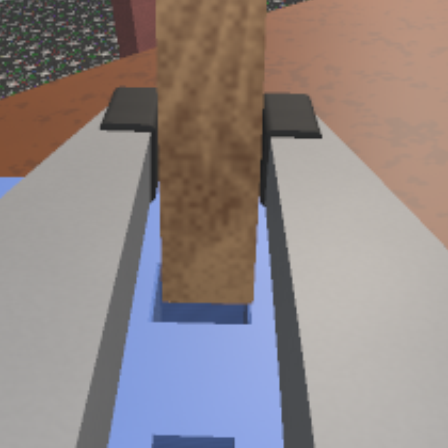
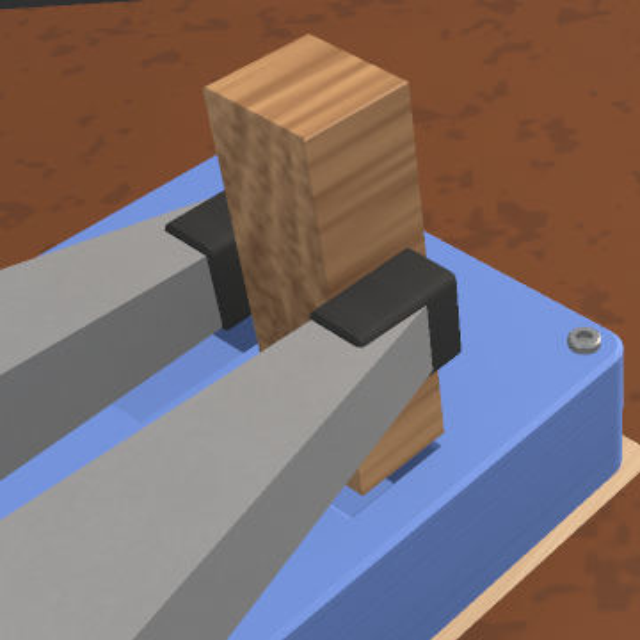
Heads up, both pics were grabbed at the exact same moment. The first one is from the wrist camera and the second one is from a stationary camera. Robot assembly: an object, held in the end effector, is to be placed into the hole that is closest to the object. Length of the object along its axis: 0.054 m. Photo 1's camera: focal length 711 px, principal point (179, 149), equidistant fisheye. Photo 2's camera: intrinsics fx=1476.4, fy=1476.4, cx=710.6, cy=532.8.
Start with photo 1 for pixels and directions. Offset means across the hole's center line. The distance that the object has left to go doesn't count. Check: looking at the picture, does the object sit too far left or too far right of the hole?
Too far right

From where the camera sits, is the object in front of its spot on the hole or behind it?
behind

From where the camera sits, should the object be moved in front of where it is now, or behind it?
in front

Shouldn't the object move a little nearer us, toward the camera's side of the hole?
Yes
